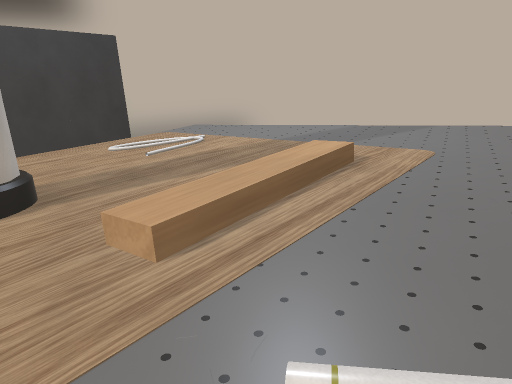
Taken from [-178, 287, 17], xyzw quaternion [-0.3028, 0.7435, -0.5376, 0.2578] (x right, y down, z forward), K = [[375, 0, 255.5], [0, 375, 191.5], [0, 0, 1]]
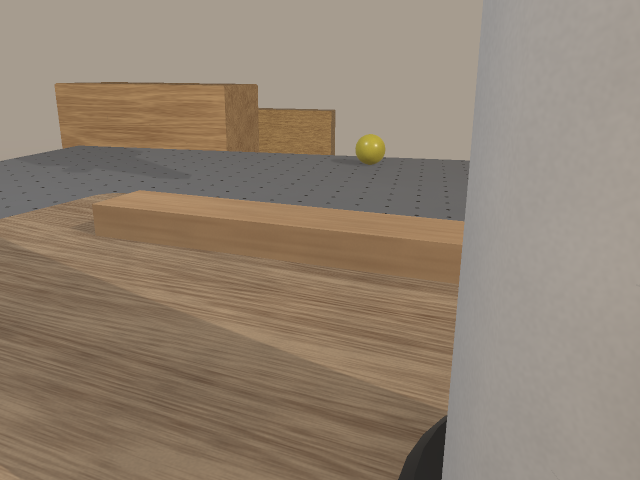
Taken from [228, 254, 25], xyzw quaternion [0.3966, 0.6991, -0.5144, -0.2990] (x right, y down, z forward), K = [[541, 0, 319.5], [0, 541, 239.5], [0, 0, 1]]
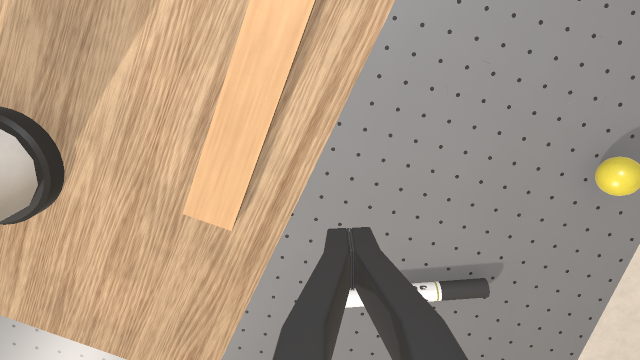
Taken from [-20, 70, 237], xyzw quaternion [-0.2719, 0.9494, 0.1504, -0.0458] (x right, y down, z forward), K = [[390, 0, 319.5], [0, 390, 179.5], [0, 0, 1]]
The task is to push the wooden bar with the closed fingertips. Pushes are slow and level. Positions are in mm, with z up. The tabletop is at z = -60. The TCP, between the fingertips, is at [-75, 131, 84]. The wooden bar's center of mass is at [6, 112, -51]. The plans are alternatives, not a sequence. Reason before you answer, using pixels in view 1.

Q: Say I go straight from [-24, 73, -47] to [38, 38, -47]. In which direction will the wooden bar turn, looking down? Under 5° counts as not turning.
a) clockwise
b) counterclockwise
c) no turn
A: Center of mass: [263, 179]
Path: [332, 167] to [298, 150]
Looking along the push, its line passes 49 mm right of the center of mass.
Pushing on the right turns it counterclockwise.
Answer: b

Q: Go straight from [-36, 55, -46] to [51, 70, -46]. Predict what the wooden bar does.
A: Center of mass: [263, 179]
Path: [362, 164] to [262, 155]
Looking along the push, its line passes 49 mm right of the center of mass.
Pushing on the right turns it counterclockwise.
Answer: It slides, and turns counterclockwise by about 30° (seen from above).
